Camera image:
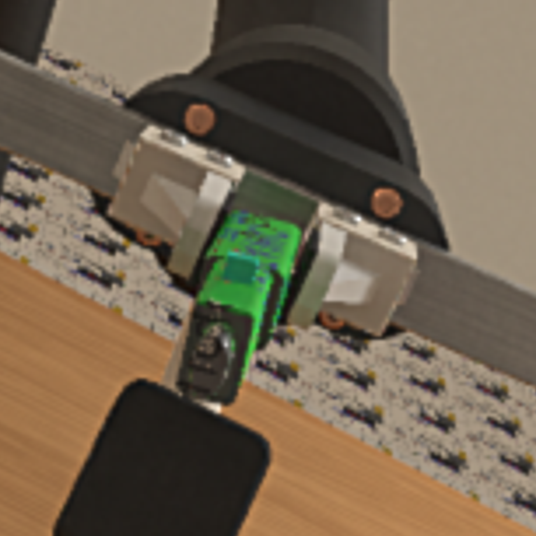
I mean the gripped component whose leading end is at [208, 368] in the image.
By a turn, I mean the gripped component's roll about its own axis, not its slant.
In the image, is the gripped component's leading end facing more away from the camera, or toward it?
Toward
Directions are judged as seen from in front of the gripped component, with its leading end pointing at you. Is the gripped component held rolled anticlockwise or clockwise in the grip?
Anticlockwise
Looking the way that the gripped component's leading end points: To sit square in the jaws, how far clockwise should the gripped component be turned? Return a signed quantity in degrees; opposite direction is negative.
-11
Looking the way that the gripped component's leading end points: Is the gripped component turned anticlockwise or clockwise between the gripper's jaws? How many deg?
11° clockwise
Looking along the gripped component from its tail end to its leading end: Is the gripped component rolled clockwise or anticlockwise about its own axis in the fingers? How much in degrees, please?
11° clockwise
